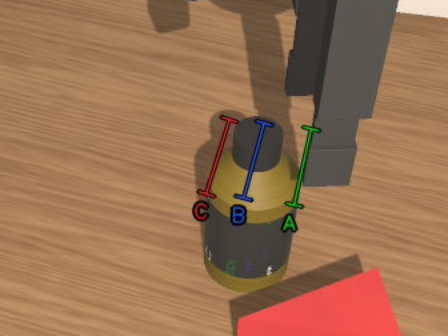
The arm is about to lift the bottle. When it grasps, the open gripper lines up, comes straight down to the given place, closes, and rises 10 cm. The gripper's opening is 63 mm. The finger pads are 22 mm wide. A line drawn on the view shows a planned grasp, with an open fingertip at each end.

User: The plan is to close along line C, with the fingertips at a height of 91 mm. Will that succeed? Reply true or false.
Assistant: false
